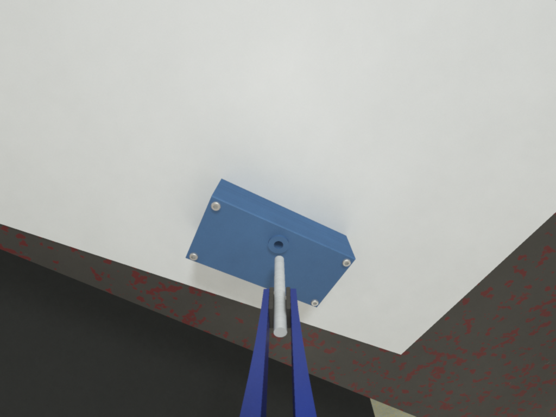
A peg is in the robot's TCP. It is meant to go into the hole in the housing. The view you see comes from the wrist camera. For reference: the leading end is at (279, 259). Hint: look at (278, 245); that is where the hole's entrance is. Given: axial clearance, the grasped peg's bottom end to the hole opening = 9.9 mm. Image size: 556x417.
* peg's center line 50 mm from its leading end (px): (280, 311)
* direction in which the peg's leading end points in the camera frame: [-0.01, -0.42, 0.91]
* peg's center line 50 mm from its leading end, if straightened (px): (278, 315)
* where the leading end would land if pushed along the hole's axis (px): (279, 251)

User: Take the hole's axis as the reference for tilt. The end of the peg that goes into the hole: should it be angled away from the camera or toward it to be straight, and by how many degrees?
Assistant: Toward the camera, 4°

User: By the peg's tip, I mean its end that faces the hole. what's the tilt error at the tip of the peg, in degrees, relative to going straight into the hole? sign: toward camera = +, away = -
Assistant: -4°

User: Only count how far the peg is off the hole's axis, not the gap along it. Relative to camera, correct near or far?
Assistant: Near

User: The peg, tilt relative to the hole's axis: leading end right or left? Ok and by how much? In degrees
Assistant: left, 1 degree
